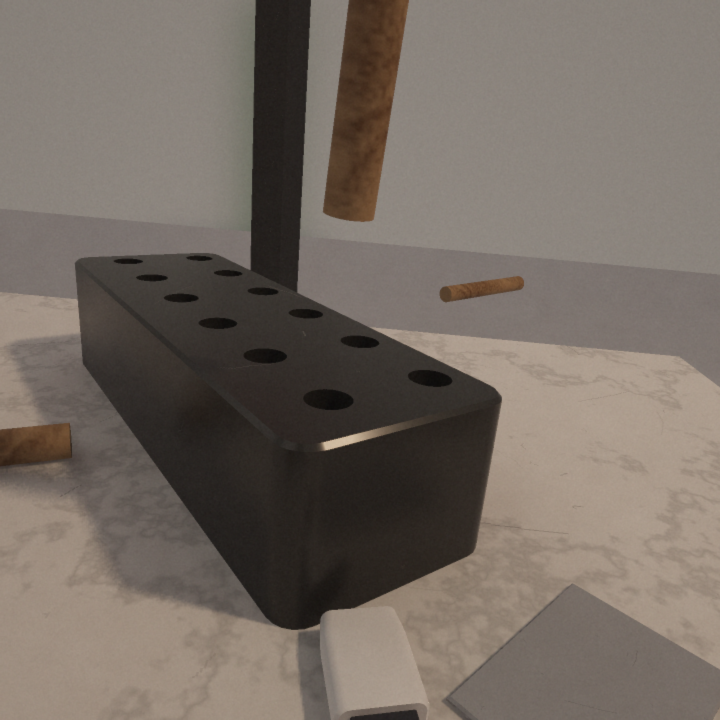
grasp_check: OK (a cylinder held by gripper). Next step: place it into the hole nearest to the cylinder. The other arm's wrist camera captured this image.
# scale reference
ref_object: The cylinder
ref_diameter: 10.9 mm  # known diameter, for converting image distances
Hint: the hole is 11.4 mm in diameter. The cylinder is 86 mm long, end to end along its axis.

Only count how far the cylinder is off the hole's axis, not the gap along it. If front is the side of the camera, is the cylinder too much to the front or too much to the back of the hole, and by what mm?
Too much to the back, 5.1 mm.
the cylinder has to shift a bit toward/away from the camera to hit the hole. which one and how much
toward, 5.1 mm
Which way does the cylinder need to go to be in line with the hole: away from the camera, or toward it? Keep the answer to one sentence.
It needs to go toward the camera.
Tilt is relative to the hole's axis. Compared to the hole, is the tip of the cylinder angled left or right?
Left.
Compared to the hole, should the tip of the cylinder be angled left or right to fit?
Right.
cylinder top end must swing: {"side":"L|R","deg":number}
{"side":"L","deg":4}
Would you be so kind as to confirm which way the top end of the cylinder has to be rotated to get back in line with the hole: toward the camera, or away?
Away
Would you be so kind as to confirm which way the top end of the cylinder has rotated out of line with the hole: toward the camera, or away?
Toward
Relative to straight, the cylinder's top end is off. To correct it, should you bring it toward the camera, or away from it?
away
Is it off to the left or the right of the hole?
right
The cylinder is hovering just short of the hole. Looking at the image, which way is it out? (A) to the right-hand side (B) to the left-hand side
A
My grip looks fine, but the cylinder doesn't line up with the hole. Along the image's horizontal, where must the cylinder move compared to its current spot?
To the left of it.
